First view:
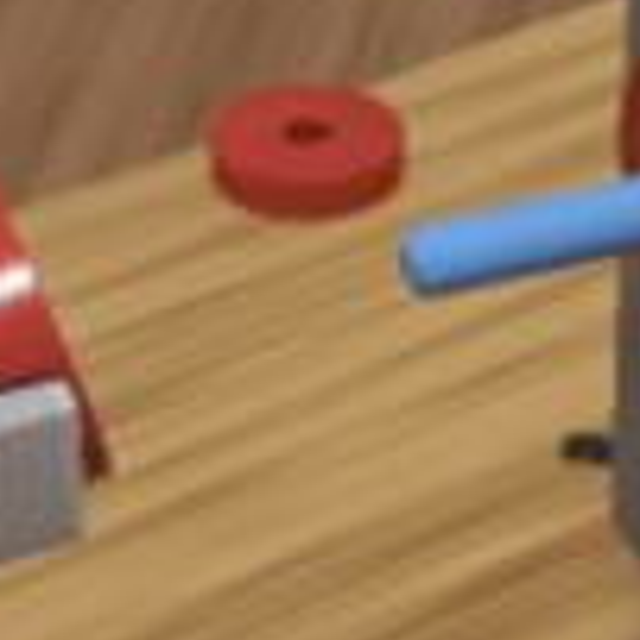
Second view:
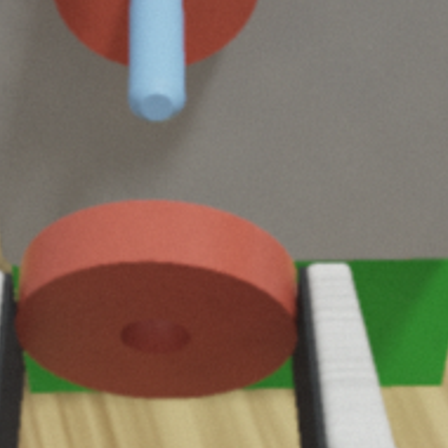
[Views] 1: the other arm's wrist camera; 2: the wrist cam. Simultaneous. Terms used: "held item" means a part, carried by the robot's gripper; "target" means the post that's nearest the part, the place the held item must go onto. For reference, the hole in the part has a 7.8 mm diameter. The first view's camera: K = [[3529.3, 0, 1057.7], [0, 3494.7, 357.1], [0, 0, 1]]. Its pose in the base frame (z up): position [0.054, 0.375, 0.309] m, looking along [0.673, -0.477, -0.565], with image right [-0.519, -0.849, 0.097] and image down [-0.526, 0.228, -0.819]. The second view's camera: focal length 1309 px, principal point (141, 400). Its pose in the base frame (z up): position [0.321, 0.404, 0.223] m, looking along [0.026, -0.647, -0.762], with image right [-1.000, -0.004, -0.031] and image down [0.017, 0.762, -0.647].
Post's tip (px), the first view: (406, 266)
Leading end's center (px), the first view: (47, 323)
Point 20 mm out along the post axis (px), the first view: (208, 311)
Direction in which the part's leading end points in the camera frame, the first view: [0.87, -0.39, 0.29]
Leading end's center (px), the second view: (158, 278)
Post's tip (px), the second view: (156, 107)
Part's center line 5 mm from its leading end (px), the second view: (156, 317)
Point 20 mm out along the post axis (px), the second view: (157, 208)
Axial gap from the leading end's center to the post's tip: 35 mm
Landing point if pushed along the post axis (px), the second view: (157, 88)
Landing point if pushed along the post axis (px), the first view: (406, 242)
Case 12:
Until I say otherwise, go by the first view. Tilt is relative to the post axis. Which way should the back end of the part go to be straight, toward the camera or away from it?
Toward the camera, by 11°.
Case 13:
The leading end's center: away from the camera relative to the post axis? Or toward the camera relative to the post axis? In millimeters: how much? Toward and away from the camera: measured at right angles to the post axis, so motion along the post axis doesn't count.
Toward, 2 mm
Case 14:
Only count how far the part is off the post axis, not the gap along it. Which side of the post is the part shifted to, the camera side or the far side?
The camera side, 2 mm.
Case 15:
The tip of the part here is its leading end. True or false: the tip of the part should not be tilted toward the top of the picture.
True
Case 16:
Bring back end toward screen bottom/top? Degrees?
Toward screen top, 9°
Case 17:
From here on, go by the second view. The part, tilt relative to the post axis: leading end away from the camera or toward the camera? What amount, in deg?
Toward, 14°
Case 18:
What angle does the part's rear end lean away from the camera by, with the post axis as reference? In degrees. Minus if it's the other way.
+14
